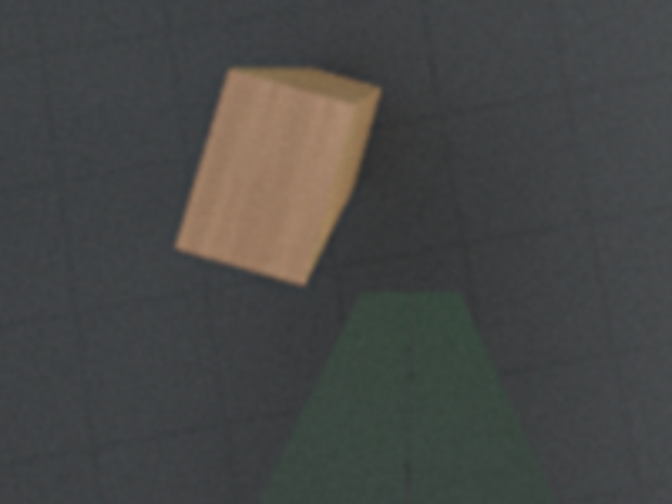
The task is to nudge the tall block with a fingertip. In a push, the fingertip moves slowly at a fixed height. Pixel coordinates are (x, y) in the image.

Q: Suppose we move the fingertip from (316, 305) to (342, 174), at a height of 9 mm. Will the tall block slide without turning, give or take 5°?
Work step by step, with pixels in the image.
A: In the image, it goes mostly up.
The center of mass is at (307, 145). Projected to the push's height, it's at (327, 130).
The push's line passes right of the center of mass.
Pushing up, right of the center of mass, turns it counterclockwise.
Answer: No
